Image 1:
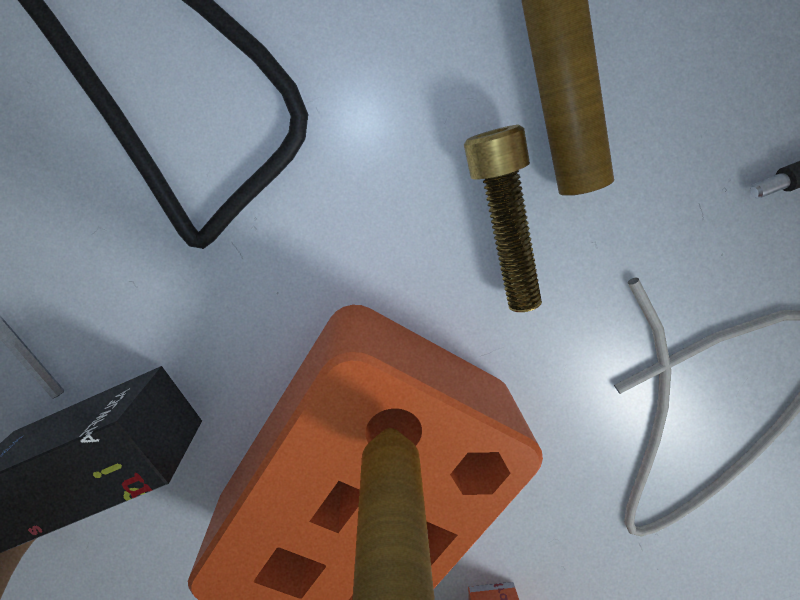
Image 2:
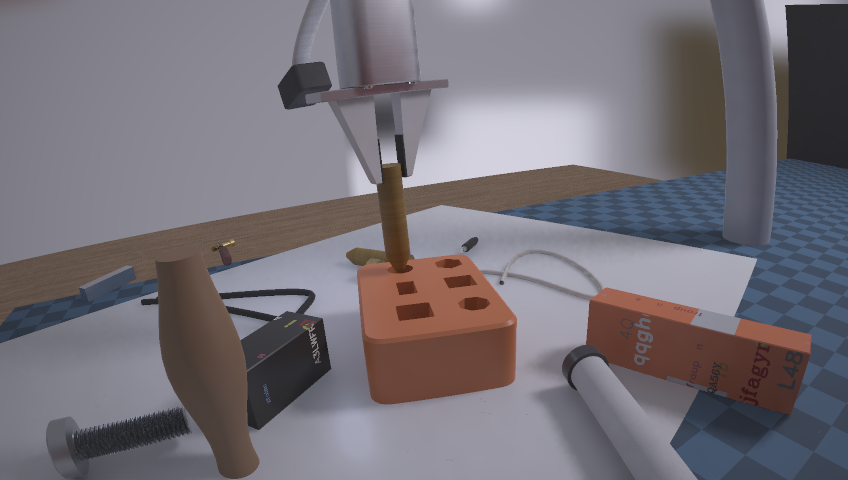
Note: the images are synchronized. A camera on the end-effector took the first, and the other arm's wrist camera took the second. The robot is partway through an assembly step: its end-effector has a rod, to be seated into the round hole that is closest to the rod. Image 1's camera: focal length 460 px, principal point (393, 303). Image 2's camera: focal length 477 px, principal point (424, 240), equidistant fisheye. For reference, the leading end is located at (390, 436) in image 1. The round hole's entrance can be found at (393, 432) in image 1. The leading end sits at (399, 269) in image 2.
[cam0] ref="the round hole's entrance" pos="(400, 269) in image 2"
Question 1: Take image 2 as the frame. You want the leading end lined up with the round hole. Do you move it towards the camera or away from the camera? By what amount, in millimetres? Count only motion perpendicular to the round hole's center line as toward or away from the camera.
away, 2 mm

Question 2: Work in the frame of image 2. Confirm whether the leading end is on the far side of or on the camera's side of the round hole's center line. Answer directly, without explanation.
camera's side

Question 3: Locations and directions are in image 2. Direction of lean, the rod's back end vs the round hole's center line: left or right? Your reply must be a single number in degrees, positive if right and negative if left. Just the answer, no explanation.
-2.1

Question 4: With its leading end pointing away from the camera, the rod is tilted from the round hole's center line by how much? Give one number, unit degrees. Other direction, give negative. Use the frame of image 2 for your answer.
+1.3

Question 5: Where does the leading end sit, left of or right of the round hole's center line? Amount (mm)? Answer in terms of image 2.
0 mm
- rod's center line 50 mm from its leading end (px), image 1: (393, 585)
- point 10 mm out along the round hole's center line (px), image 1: (395, 453)
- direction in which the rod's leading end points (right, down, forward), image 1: [-0.02, -0.37, 0.93]
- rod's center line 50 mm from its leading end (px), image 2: (391, 198)
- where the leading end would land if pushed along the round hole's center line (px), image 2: (399, 269)
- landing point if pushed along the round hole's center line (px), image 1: (390, 435)
